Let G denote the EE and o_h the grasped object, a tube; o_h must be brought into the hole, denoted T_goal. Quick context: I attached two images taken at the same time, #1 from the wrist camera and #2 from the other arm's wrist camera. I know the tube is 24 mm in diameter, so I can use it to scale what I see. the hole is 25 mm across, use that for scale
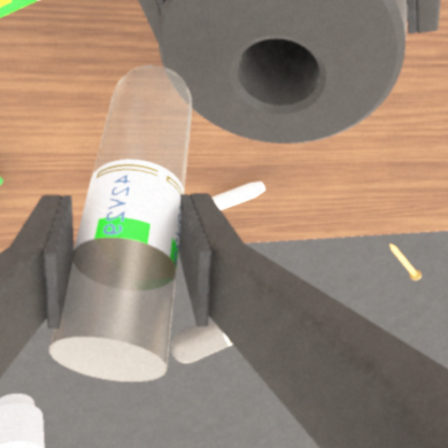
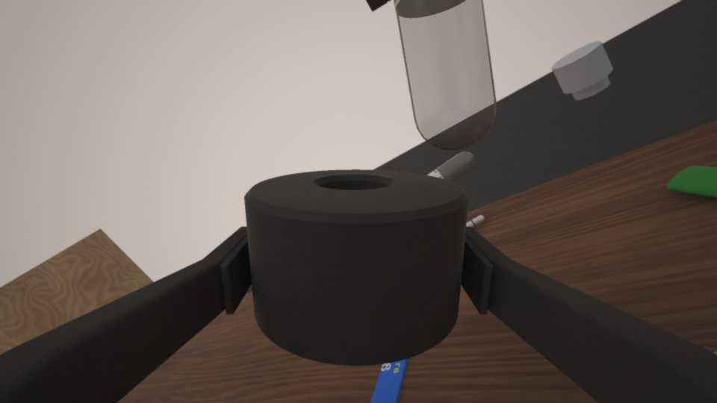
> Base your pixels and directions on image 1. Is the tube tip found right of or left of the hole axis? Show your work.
Tip at (155, 80), hole at (276, 77)
Gap along the axis ≈ 12.4 mm
Pushed straight in, it lands at (168, 57)
Its miss has a component of 107.0 px left
Scale that way ≈ 3.17 px/mm
Offset = 107.0 / 3.17 = 33.8 mm
Answer: left
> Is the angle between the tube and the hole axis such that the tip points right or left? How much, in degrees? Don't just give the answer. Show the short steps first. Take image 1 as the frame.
Tip at (155, 80)
50 mm back along its center line: (133, 211)
If it were straight, that would be at (90, 200)
The difference has a component of 43.8 px right
At about 3.99 px/mm, that's 43.8 / 3.99 = 11.0 mm
Its rear end leans asin(11.0 / 50) = 13° that way, so its tip points left
Answer: 13° left
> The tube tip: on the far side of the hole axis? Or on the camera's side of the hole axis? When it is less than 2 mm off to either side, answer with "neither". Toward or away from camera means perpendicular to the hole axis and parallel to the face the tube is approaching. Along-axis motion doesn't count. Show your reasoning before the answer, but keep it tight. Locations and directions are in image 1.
Image 1: tip at (155, 80), hole at (276, 77)
Image 2: tip at (459, 149), hole at (353, 181)
Let g be the gap along the axis, d the offset away from image 1's camera, and s the offset to the right in image 1
s ≈ -33.7 mm
In image 1 it looks 9.5 mm out along the axis: 0.61 g + 0.78 d + 0.14 s = 9.5
In image 2 it looks 9.9 mm out along the axis: 0.98 g + 0.15 d + 0.11 s = 9.9
Solving: g = 12.6 mm, d = 8.4 mm
Answer: far side
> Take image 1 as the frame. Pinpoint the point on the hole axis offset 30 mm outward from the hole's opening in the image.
(255, 143)
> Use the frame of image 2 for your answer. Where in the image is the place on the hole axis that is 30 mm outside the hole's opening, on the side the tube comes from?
(353, 92)
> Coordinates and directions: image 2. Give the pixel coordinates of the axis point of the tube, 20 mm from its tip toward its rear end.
(449, 82)
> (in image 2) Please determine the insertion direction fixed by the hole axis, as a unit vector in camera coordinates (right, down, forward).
[0.00, 0.97, 0.25]
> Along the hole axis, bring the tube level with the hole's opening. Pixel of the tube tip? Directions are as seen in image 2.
(456, 188)
